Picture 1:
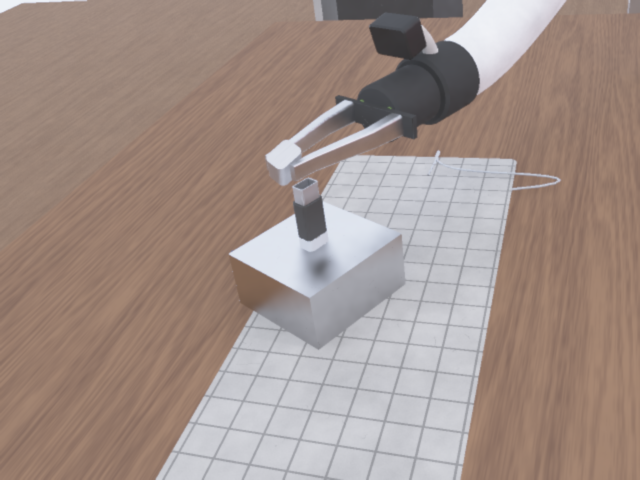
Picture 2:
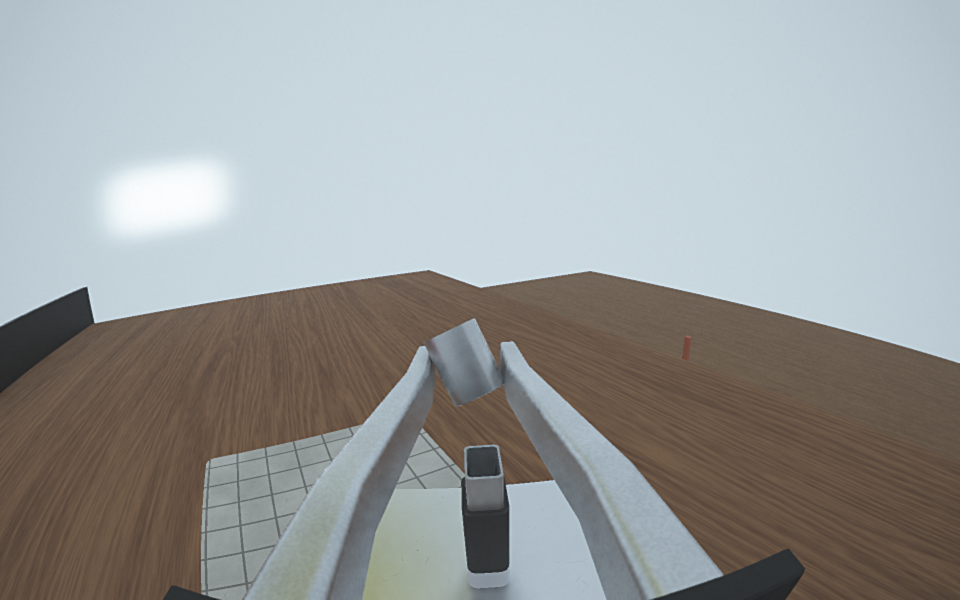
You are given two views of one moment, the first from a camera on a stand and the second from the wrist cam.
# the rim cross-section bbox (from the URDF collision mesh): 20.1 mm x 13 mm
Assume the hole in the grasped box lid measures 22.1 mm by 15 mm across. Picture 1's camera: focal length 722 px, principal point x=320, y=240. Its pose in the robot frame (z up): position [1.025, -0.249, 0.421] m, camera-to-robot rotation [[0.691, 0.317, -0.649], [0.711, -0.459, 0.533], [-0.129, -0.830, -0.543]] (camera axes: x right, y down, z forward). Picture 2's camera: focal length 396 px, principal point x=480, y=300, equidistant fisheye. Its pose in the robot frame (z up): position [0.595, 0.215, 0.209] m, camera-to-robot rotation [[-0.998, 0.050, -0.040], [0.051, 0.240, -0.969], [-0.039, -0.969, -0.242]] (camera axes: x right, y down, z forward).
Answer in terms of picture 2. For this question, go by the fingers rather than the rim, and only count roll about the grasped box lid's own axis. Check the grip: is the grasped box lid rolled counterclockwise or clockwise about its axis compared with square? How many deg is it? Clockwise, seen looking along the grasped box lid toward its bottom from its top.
3.7° clockwise
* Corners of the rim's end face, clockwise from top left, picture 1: x=291, y=186, x=308, y=177, x=318, y=181, x=301, y=190
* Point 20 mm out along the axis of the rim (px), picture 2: x=480, y=414
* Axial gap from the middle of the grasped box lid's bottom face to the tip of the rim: 20.2 mm
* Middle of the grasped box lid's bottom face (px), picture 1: x=286, y=171
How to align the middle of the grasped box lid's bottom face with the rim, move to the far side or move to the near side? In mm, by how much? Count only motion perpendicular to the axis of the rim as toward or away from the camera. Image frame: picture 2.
17.1 mm to the near side
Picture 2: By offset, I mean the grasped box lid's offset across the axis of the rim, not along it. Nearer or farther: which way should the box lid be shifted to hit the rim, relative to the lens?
Nearer
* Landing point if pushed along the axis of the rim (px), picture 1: x=290, y=192
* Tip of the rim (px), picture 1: x=304, y=184
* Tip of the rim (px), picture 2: x=482, y=461
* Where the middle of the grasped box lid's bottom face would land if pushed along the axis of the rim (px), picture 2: x=482, y=435
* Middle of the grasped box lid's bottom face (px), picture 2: x=480, y=390
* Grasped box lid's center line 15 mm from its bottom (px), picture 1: x=284, y=161
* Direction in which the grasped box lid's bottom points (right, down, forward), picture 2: [0.44, 0.90, -0.05]
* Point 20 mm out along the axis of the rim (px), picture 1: x=301, y=163
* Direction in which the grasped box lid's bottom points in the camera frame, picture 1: [0.05, 0.47, 0.88]
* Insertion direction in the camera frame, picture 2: [0.04, 0.97, 0.24]
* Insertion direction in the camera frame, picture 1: [0.13, 0.83, 0.54]
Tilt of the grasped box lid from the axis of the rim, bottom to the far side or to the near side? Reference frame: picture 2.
Near side
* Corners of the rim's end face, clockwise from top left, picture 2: x=464, y=446, x=498, y=444, x=503, y=477, x=465, y=479
